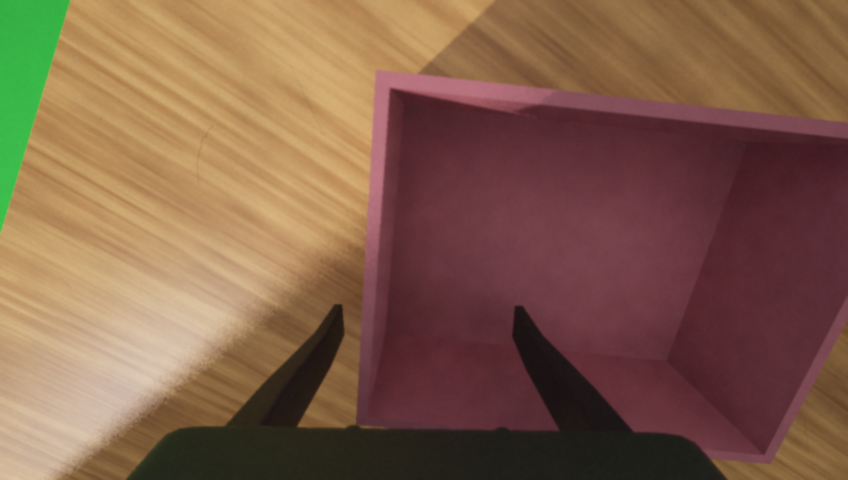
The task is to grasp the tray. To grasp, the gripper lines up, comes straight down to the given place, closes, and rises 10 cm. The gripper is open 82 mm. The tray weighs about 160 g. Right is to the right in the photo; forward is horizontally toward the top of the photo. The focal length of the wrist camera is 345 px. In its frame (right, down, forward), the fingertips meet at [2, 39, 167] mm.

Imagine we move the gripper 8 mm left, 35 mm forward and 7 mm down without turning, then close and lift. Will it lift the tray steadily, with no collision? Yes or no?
Yes

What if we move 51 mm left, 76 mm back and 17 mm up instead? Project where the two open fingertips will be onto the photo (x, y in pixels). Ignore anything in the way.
[245, 469] and [407, 472]

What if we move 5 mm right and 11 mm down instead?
[358, 309] and [518, 310]
